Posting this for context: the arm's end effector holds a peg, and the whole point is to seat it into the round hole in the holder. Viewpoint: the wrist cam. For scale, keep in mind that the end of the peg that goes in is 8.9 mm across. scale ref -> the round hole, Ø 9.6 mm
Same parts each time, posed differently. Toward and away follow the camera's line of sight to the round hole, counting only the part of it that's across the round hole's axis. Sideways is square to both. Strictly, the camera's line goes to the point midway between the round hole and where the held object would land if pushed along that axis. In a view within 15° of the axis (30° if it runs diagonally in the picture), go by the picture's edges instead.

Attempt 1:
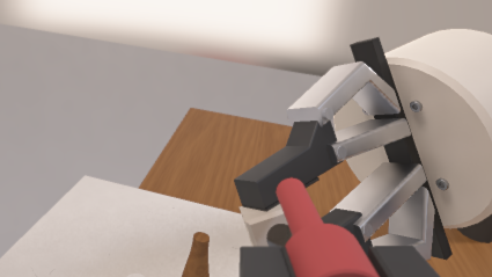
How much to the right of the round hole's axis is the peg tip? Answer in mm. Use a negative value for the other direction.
0.9
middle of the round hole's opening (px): (281, 238)
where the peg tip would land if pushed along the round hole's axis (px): (283, 182)

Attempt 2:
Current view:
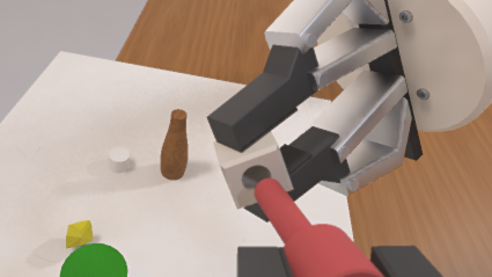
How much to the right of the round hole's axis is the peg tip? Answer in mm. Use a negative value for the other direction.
1.6
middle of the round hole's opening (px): (256, 178)
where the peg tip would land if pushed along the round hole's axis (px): (264, 183)

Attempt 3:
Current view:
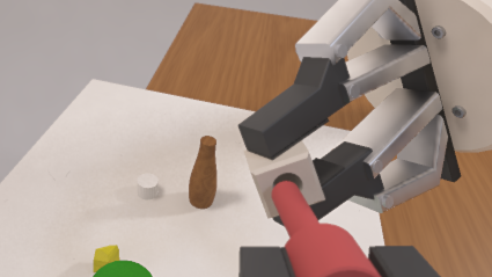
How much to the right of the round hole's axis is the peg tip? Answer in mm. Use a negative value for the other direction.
-1.6
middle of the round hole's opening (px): (287, 186)
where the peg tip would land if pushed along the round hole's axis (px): (283, 189)

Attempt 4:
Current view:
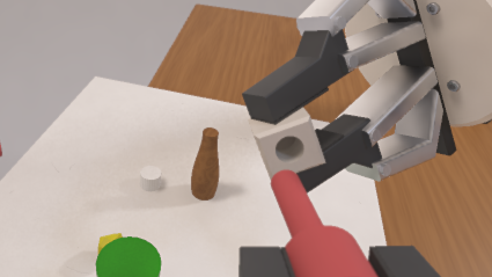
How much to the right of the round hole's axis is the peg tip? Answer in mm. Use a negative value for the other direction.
-6.1
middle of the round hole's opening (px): (289, 149)
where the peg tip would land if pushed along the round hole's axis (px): (276, 163)

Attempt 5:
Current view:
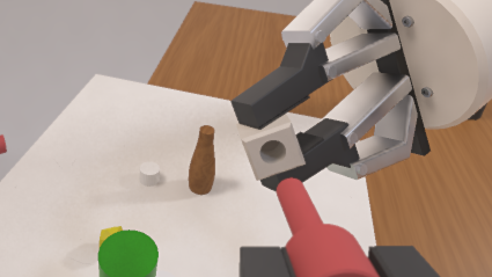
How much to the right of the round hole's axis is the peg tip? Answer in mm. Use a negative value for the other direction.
0.0
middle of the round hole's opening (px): (273, 152)
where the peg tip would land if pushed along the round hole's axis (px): (273, 152)

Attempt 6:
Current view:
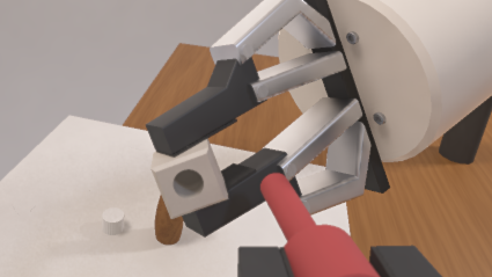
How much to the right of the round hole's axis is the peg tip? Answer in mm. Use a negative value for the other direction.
25.4
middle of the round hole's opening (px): (188, 184)
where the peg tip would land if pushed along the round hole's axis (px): (272, 183)
